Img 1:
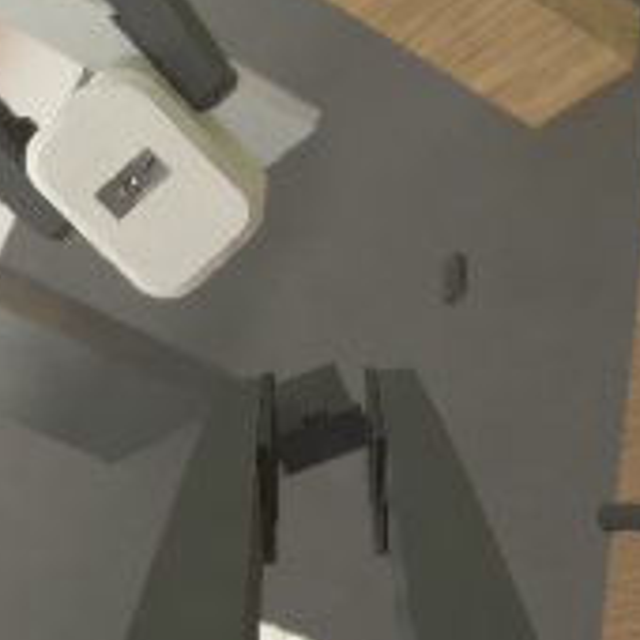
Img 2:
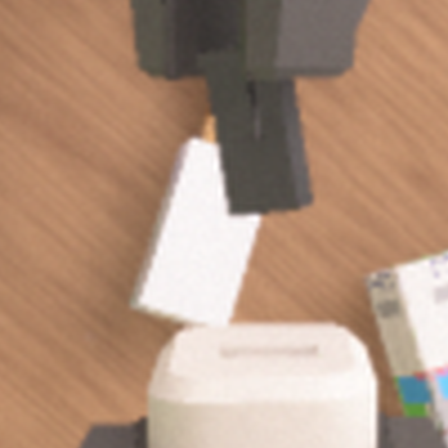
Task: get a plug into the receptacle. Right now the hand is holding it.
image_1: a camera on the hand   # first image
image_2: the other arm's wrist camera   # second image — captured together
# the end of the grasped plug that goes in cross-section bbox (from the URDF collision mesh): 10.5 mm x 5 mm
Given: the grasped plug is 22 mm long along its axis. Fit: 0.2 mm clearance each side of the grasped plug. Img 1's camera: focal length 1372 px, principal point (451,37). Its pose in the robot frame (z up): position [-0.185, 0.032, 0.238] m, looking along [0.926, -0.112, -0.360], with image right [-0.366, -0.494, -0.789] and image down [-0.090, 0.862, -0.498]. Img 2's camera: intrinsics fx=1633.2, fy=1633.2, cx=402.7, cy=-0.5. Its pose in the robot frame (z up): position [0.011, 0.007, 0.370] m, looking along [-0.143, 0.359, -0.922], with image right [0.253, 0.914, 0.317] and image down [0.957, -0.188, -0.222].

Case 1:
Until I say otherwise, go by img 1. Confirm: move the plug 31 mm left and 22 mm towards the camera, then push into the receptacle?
No. Swing the plug's tail end 5 degrees left and 7 degrees away from the camera, pivoting on its tip. Twist it 26 degrees counterclockwise, as seen from its tail end. Then make that move, and slide it straight in.

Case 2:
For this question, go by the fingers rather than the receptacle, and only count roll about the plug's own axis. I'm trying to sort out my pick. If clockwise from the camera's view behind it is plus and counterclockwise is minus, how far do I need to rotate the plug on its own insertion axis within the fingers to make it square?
16°

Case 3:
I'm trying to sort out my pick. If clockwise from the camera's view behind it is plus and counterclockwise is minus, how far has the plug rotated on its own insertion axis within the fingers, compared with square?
-16°

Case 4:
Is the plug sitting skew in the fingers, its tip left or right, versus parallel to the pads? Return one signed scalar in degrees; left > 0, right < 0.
6

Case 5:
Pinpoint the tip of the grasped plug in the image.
(304,390)

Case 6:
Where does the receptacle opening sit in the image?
(133,183)

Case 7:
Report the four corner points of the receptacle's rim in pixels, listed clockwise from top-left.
(92,195), (147,145), (173,172), (119,221)

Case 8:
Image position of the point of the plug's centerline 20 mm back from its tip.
(321,435)

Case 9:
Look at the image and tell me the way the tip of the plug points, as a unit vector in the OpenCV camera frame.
[-0.21, -0.04, 0.98]

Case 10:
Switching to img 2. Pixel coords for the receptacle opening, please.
(268,351)

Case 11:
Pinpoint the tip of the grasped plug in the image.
(271,211)

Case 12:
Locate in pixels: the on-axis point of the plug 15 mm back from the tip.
(253,100)

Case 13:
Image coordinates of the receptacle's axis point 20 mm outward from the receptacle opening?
(268,169)

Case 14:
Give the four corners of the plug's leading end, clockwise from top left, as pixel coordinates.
(228,218), (244,212), (314,204), (299,210)

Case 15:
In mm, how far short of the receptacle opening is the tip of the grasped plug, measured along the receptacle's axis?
11 mm

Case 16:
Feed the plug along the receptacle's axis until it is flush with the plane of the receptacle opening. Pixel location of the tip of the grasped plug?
(271,295)

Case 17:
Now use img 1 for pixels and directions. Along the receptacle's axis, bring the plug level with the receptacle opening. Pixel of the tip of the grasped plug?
(305,360)
